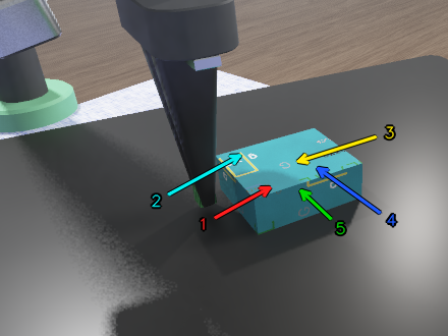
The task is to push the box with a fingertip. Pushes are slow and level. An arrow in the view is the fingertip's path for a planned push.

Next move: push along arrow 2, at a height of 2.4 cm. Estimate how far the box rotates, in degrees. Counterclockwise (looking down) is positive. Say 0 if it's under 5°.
-19

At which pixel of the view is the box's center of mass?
(288, 176)

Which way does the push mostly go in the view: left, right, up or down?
right
